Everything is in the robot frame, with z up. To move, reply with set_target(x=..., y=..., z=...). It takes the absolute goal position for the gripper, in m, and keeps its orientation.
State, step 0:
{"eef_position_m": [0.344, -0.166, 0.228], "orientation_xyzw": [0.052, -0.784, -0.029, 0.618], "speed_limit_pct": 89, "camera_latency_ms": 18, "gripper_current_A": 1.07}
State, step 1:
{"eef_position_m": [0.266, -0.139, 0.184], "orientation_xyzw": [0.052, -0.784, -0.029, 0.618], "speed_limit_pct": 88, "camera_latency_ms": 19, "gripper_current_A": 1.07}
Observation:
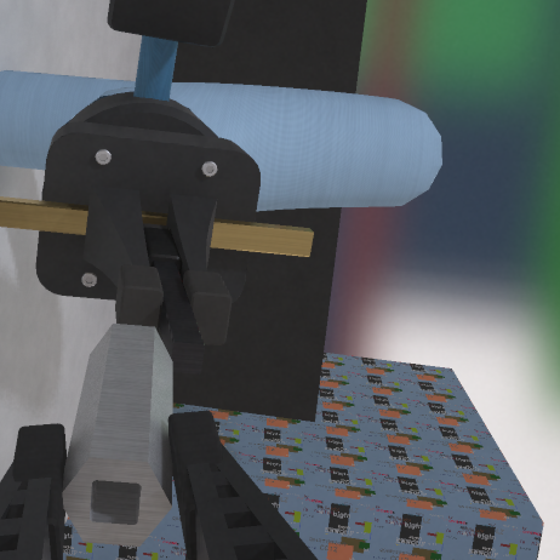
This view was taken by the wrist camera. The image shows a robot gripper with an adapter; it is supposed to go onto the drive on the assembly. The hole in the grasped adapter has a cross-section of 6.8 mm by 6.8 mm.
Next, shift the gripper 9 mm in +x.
set_target(x=0.275, y=-0.139, z=0.184)
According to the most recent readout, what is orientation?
[0.052, -0.784, -0.029, 0.618]
